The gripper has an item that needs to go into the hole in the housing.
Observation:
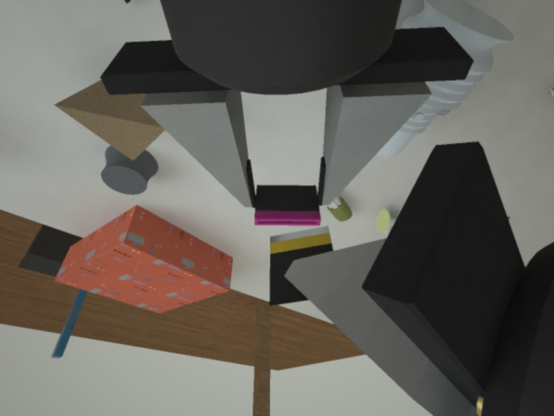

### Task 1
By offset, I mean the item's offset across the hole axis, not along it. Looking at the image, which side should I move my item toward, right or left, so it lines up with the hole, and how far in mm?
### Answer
Left, 5 mm
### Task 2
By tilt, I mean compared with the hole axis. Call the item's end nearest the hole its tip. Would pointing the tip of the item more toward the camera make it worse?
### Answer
No
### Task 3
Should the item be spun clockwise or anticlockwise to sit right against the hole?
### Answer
clockwise
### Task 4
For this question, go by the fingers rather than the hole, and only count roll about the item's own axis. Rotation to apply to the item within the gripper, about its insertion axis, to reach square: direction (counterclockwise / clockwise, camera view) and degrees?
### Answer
counterclockwise, 23°
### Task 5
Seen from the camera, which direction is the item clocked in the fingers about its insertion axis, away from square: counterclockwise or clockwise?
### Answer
clockwise
